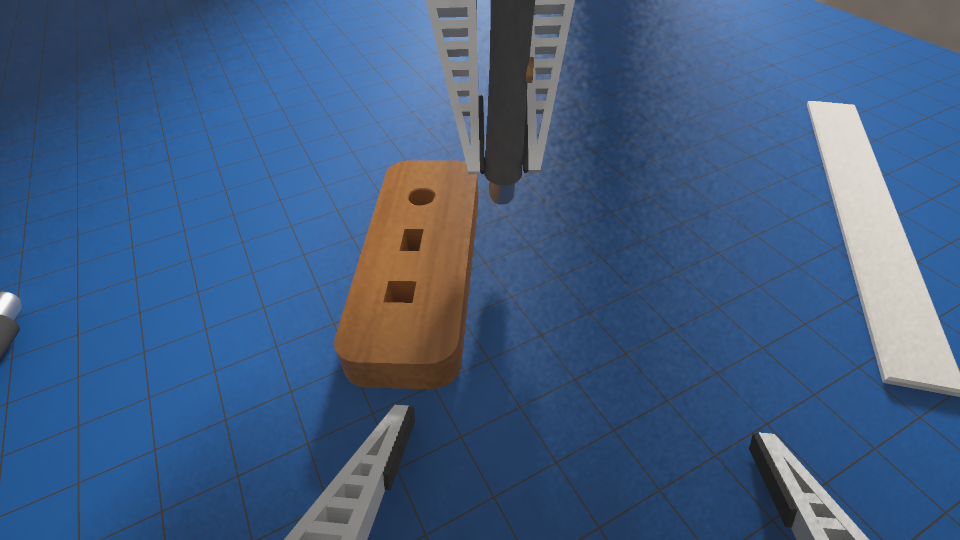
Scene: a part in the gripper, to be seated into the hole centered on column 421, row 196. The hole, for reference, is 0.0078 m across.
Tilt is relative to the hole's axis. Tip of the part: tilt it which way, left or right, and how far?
3.4° to the right
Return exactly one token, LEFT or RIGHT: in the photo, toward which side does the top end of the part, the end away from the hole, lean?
RIGHT
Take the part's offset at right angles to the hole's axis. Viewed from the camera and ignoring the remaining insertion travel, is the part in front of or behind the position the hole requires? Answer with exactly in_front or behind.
in_front
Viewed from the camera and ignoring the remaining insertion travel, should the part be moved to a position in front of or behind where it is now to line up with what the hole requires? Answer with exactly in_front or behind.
behind
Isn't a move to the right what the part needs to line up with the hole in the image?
No
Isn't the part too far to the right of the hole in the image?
Yes
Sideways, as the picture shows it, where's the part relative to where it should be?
Too far right
